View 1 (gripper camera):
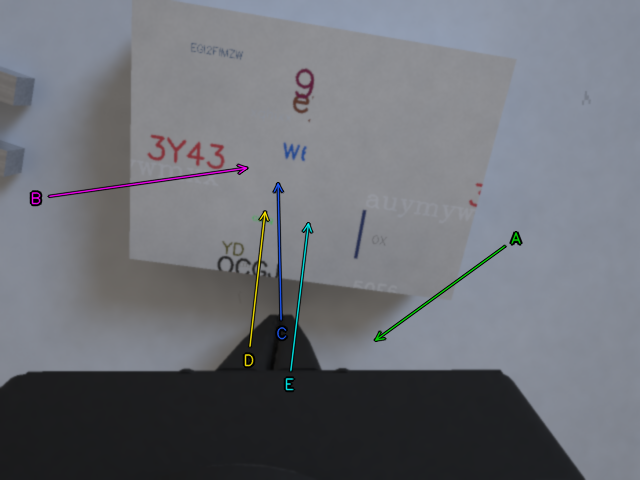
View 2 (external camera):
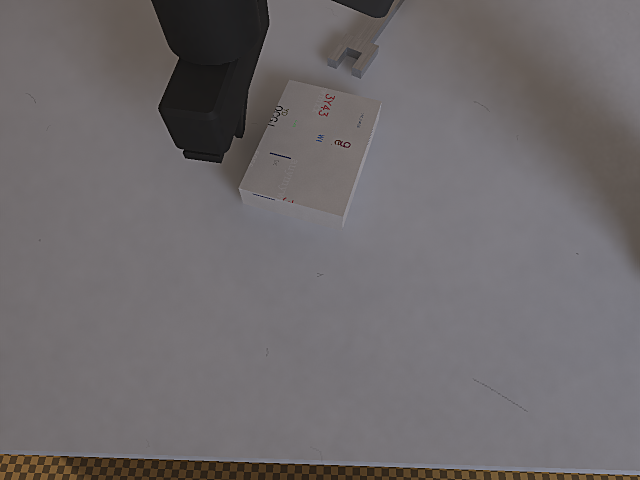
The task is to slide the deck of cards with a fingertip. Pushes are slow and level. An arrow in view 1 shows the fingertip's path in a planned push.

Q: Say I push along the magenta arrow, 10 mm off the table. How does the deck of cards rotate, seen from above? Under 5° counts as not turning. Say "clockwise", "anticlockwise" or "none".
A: none
